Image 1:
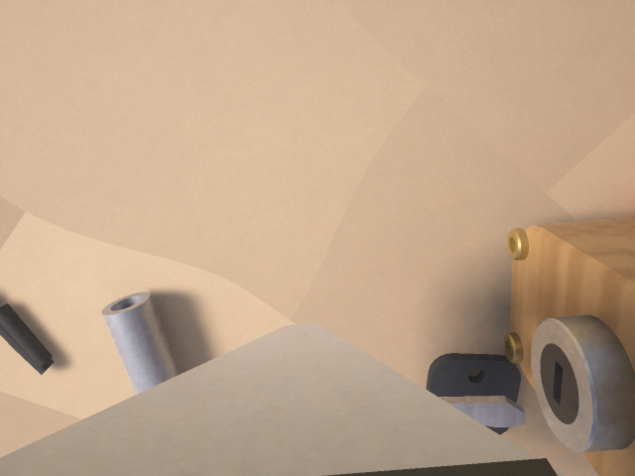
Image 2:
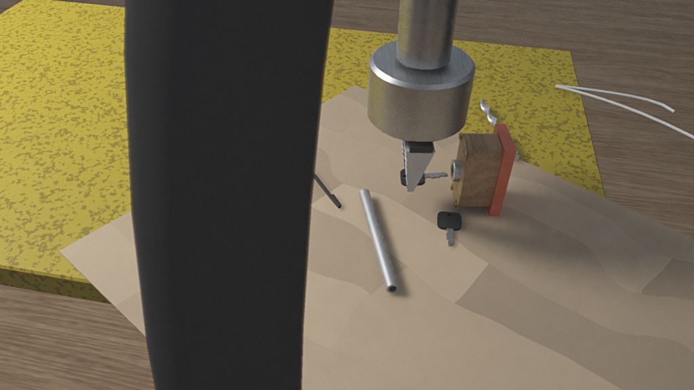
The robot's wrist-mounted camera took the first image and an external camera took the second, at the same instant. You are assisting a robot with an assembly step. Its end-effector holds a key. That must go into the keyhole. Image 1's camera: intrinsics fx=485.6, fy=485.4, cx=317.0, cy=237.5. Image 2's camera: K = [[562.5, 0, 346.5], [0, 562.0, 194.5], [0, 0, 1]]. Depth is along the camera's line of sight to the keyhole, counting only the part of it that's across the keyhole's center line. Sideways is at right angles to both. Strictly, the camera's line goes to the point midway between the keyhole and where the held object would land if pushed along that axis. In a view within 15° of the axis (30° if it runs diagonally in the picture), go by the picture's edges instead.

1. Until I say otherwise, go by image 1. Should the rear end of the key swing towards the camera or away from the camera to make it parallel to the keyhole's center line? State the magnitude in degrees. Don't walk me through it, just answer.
towards, 4°
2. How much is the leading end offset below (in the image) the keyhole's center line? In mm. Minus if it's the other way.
4.6
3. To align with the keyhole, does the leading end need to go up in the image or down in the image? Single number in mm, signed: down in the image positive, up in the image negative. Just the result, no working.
-4.6
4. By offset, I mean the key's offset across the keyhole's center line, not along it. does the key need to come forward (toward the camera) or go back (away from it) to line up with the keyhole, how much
forward, 4.2 mm
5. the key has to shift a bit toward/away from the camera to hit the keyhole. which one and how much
toward, 4.2 mm
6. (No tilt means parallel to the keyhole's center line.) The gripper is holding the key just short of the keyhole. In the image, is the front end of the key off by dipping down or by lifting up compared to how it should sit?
down
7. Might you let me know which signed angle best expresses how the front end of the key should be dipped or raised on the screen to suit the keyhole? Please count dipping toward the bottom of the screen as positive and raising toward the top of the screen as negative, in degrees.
-3°
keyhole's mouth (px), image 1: [558, 382]
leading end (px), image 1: [523, 415]
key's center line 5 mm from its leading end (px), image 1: [492, 416]
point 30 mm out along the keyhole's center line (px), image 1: [371, 397]
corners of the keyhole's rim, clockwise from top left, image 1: [555, 359], [563, 368], [560, 406], [553, 396]
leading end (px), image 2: [447, 175]
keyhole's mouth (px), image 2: [452, 170]
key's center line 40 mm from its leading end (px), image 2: [404, 177]
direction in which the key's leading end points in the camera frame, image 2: [1.00, -0.05, -0.05]
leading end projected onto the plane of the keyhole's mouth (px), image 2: [453, 175]
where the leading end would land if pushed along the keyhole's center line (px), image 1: [554, 413]
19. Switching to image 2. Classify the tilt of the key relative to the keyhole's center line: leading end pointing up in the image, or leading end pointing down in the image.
up
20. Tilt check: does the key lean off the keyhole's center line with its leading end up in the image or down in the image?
up
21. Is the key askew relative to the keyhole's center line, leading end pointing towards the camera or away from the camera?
towards
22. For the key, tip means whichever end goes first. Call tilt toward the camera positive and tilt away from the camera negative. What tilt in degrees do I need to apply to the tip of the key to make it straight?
-3°
